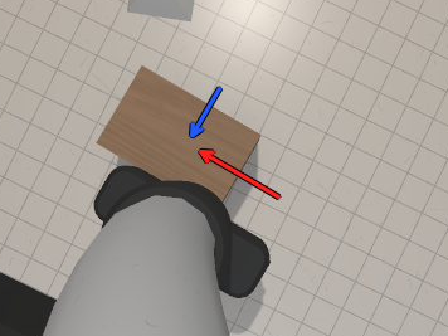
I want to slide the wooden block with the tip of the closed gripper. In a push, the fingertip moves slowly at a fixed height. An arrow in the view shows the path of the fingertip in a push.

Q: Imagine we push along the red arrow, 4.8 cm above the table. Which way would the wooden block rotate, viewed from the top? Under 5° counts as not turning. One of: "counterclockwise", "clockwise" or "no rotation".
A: no rotation

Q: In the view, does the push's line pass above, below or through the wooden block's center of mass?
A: Through it

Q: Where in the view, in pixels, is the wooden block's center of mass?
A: (184, 142)

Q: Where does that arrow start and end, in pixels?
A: From (278, 196) to (201, 151)
